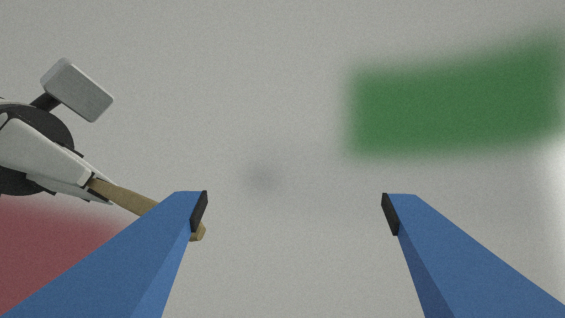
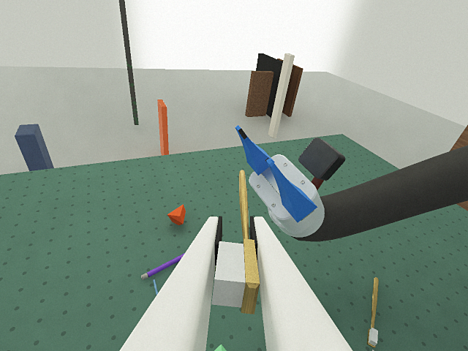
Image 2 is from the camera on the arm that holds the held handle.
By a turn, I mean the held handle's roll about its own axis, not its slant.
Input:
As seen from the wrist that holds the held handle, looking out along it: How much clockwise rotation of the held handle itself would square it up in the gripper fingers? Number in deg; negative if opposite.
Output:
-7

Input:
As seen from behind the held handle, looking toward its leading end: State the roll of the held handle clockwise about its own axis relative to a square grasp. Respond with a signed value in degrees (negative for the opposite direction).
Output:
+7

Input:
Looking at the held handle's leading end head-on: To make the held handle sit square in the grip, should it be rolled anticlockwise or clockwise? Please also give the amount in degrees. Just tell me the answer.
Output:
7° clockwise

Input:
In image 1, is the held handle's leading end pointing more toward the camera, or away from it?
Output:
Toward

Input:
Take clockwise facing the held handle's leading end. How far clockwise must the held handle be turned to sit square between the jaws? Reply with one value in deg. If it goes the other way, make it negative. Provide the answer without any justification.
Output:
+7
